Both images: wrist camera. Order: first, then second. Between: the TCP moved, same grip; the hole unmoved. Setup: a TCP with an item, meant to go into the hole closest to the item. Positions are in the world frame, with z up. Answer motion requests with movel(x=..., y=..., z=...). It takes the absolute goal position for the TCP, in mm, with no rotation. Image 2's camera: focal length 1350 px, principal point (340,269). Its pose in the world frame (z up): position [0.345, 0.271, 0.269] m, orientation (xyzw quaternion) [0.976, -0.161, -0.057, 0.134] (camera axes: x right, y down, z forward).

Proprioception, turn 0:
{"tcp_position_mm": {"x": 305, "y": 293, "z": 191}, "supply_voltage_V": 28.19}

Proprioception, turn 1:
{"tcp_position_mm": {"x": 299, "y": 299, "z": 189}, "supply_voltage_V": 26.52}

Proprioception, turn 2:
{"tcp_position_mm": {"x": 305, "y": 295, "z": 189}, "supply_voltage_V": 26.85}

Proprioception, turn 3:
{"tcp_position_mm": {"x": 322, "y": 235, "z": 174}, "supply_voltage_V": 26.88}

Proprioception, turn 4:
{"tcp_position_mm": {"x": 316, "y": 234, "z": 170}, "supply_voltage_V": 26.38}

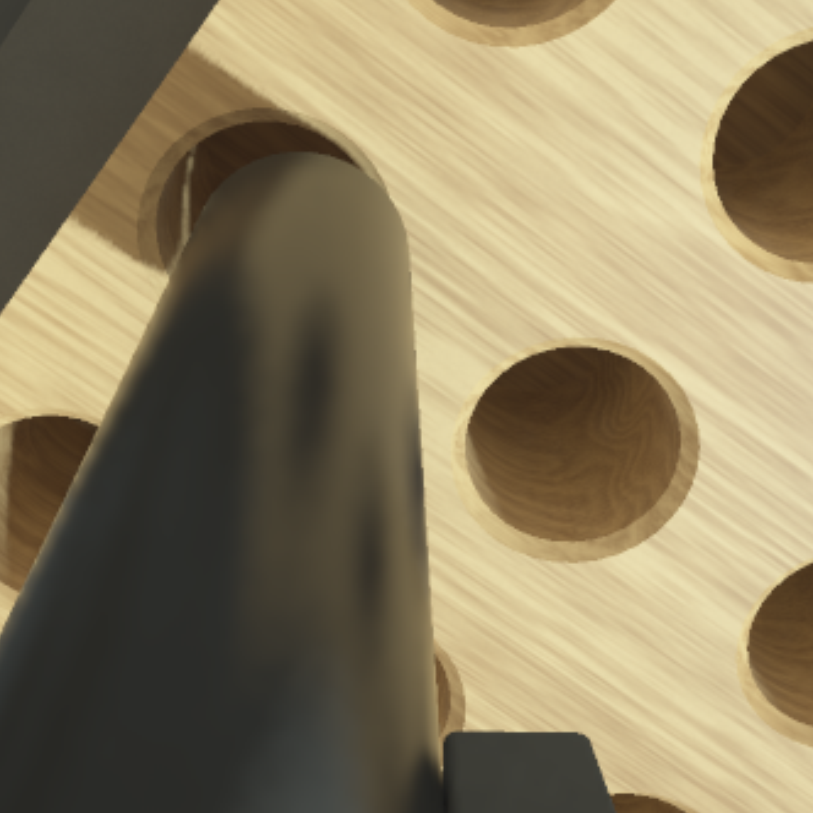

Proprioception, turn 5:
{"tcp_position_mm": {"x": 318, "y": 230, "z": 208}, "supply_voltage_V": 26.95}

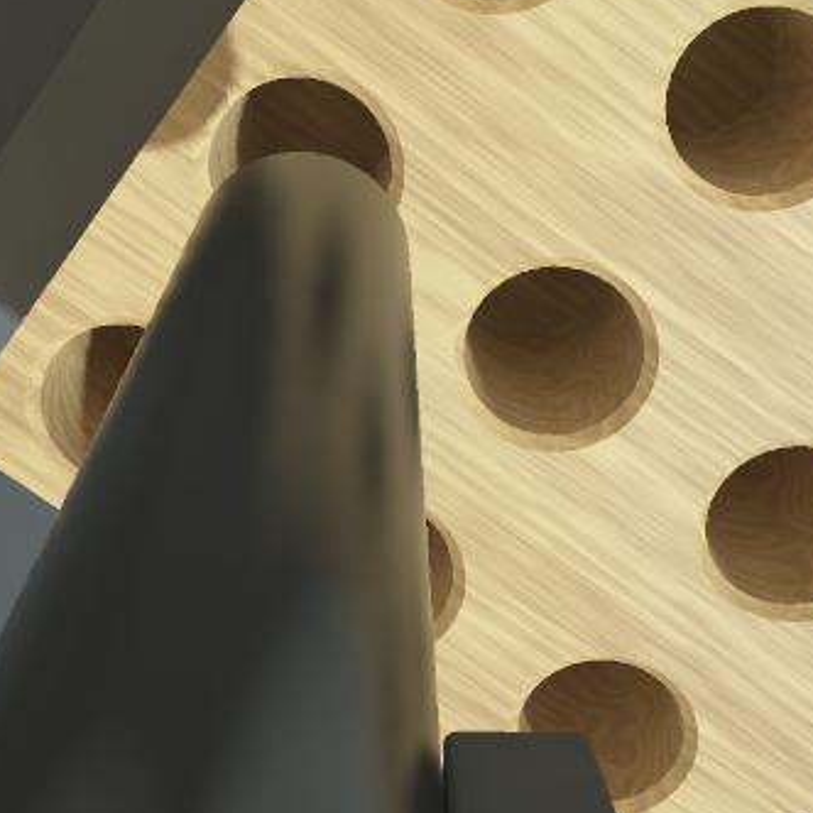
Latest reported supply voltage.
26.95 V
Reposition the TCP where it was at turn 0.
movel(x=305, y=293, z=191)
